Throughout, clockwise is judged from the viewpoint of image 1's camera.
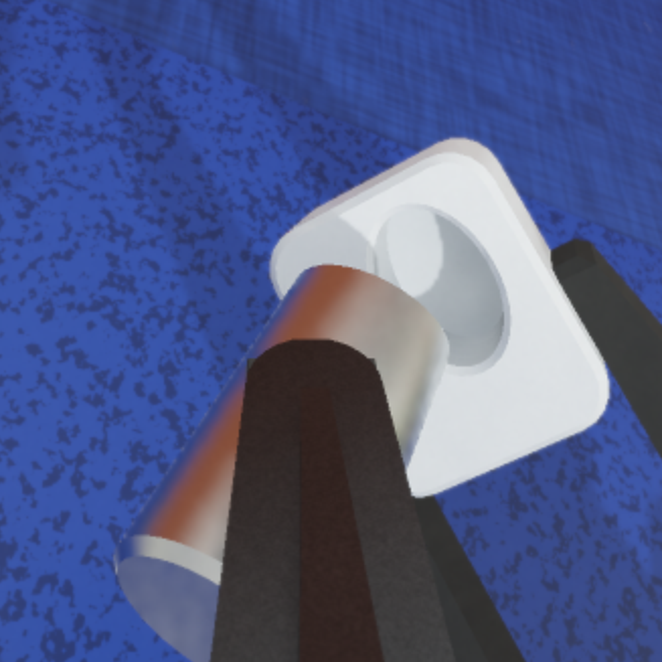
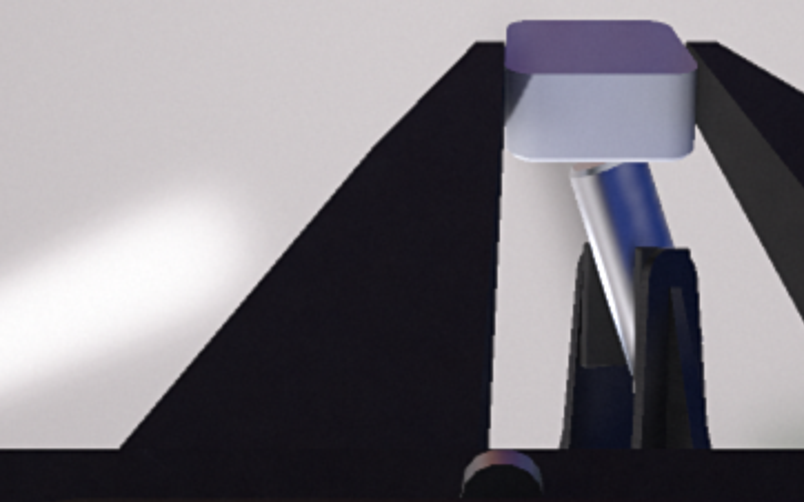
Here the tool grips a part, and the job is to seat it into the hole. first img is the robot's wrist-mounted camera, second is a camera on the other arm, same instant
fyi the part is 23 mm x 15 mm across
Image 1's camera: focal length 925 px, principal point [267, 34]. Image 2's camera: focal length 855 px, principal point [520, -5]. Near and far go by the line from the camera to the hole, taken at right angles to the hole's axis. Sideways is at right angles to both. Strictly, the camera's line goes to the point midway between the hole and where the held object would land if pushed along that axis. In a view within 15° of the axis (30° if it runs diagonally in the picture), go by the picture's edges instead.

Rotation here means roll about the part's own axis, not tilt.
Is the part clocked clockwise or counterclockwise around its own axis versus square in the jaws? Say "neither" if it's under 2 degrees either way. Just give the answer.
Clockwise
